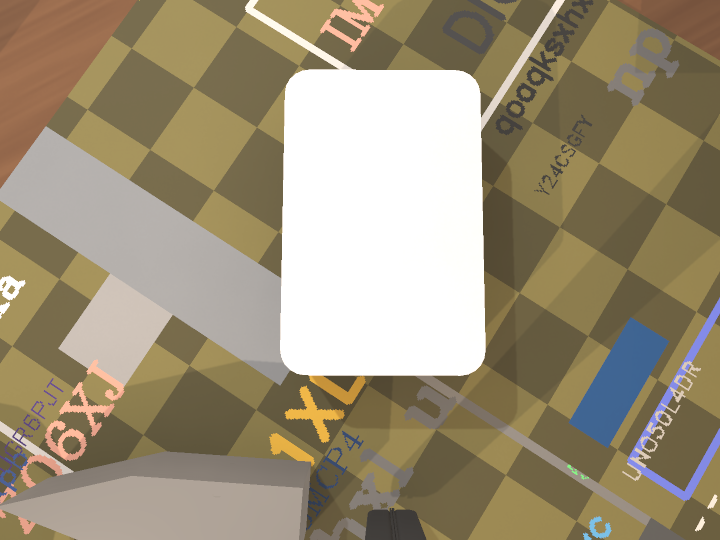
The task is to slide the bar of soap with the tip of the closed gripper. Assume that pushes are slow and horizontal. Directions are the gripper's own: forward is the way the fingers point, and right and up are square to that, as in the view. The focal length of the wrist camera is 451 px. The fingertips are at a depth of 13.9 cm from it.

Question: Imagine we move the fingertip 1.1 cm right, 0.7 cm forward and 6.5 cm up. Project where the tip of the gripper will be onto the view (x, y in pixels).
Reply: (424, 302)

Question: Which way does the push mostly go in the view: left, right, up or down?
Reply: up

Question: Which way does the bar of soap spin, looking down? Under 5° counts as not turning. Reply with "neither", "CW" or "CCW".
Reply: CCW
